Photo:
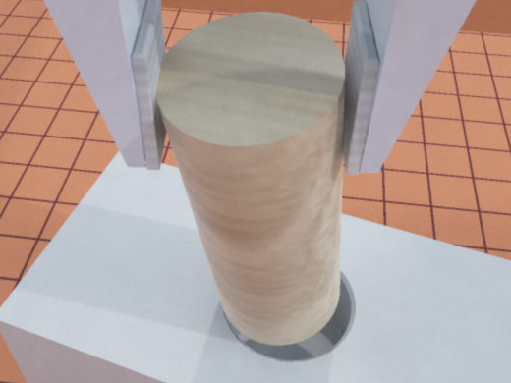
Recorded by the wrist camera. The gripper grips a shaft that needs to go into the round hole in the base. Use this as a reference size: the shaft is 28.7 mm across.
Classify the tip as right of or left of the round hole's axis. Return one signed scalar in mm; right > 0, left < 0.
-2.5
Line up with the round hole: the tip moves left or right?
Right
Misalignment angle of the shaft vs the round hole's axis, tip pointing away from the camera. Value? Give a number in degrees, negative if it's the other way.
8
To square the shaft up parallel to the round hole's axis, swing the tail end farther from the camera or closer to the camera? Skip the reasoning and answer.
Farther
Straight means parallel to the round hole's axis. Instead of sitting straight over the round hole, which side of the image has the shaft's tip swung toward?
Right
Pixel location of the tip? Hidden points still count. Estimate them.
(279, 287)
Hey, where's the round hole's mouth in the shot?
(288, 300)
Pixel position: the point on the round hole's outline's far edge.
(292, 249)
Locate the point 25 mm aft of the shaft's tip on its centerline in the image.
(271, 232)
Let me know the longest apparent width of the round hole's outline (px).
126
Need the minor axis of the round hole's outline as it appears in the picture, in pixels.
108
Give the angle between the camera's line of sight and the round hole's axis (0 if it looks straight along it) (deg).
33
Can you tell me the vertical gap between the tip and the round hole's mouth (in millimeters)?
5.3
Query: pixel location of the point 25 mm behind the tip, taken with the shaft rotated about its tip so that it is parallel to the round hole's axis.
(284, 220)
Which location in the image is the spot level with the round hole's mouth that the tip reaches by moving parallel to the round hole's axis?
(278, 299)
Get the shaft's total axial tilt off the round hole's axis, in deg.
10
